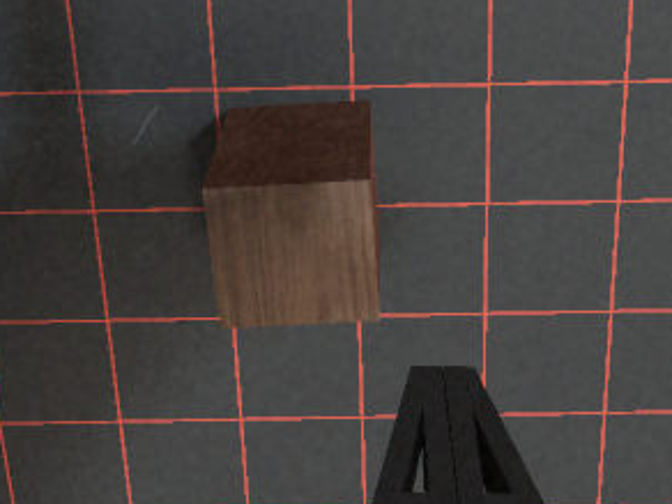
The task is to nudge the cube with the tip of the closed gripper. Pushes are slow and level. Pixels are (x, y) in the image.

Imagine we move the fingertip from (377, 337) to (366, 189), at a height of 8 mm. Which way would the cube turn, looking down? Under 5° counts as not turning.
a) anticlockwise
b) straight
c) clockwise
a
